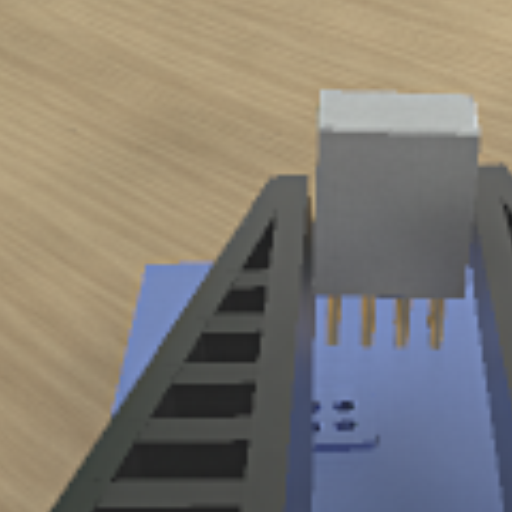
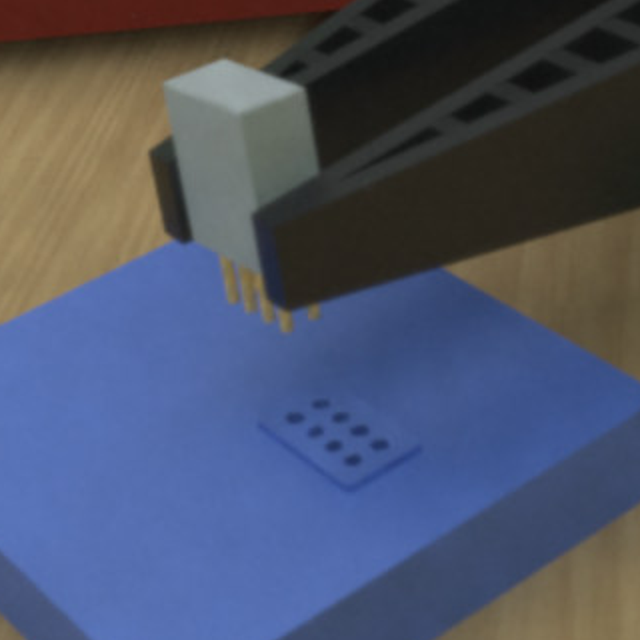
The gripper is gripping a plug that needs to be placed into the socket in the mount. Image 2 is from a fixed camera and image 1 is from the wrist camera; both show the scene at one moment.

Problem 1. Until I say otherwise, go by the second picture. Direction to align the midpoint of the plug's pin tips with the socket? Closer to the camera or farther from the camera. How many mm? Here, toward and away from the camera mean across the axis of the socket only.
9.0 mm closer
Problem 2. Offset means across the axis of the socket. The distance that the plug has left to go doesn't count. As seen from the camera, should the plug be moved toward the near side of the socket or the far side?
near
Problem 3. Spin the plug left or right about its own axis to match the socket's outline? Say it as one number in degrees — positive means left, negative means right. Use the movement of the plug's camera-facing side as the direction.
0
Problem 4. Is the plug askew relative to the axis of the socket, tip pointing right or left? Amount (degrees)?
1° right
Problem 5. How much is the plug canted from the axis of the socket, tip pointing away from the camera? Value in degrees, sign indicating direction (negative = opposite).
-7
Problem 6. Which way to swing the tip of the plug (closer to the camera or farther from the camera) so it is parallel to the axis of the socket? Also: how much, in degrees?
7° farther
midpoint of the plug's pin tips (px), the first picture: (383, 334)
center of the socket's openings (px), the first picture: (295, 417)
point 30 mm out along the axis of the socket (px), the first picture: (270, 173)
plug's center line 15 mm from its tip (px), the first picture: (391, 212)
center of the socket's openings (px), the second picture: (337, 430)
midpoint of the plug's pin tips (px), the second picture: (274, 308)
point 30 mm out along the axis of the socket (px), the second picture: (297, 191)
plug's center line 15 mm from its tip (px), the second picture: (250, 183)
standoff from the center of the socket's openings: 10.8 mm
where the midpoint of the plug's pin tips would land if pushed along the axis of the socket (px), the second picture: (288, 389)
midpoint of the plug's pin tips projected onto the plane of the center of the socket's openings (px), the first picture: (389, 416)
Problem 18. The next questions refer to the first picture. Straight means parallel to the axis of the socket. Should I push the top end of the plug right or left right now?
Left
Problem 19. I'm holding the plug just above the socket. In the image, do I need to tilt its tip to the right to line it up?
Yes
